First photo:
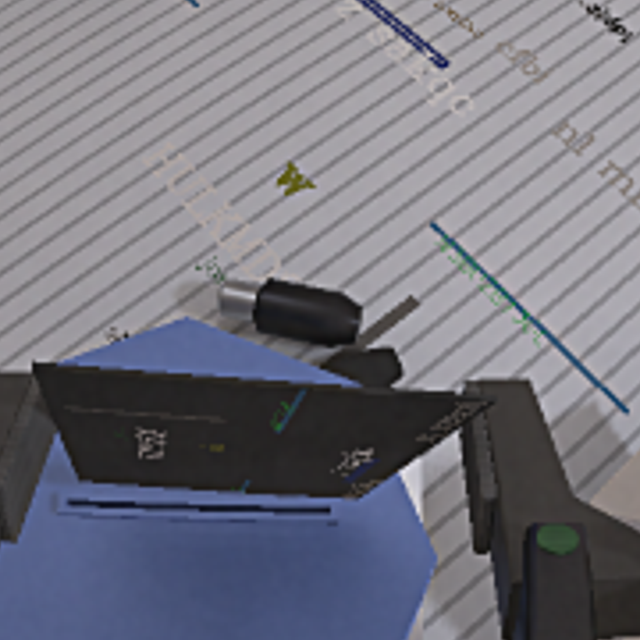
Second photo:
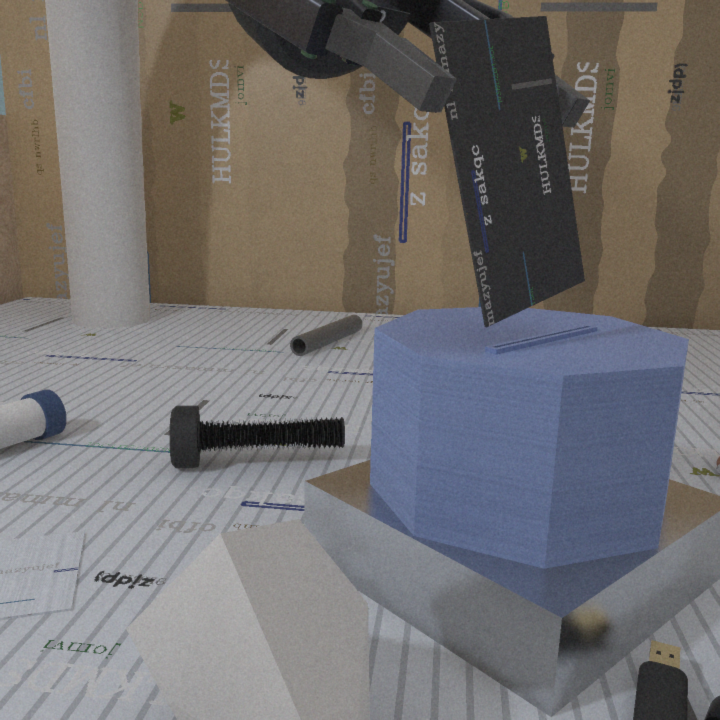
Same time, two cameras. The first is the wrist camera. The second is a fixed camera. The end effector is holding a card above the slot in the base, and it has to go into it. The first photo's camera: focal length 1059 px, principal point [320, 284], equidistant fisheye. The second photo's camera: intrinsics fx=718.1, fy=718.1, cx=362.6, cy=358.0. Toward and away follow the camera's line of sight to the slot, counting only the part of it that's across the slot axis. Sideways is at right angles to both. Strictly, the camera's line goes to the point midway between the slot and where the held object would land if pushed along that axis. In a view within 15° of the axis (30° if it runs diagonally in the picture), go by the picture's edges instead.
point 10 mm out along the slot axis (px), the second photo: [548, 306]
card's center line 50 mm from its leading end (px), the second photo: [512, 144]
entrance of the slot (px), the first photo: [196, 507]
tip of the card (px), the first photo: [219, 489]
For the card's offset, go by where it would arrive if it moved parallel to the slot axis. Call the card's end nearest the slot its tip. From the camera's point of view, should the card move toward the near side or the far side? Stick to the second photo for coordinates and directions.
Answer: Toward the far side.
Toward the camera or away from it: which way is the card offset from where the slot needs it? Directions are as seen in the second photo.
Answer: Toward
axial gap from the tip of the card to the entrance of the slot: 11.8 mm
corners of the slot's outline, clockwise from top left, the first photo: [70, 499], [326, 506], [326, 513], [69, 506]
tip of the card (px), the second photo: [538, 302]
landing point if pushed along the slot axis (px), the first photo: [225, 507]
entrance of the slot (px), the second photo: [545, 335]
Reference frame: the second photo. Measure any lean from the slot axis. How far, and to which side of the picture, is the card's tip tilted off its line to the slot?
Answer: 13° to the right
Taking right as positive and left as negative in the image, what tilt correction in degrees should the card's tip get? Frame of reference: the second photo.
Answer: -13°
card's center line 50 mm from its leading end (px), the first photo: [242, 441]
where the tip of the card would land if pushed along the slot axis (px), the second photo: [535, 338]
